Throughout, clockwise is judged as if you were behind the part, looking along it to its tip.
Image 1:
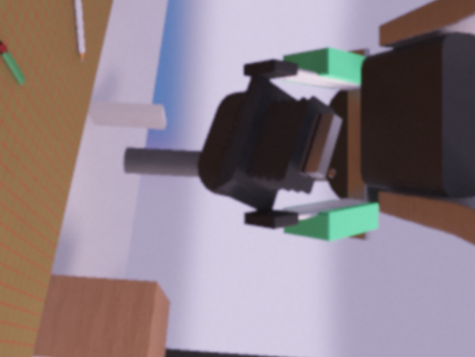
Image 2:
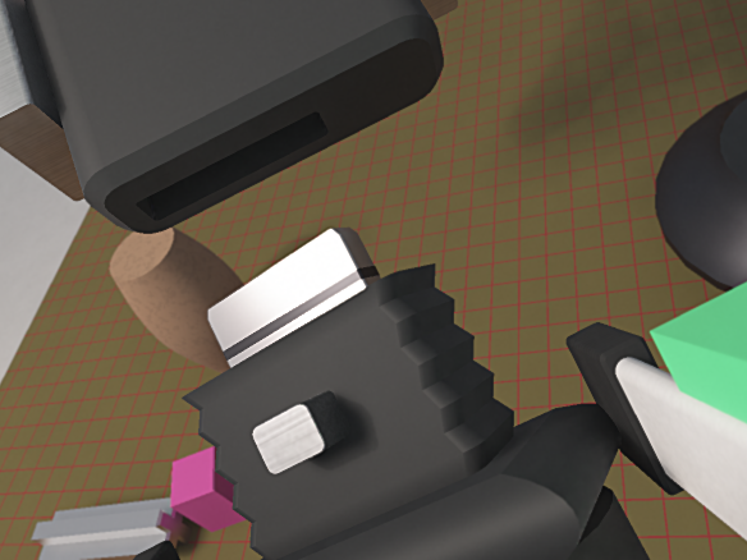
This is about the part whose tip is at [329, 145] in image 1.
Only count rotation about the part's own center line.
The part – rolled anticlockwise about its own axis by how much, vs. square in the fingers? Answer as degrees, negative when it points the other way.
23
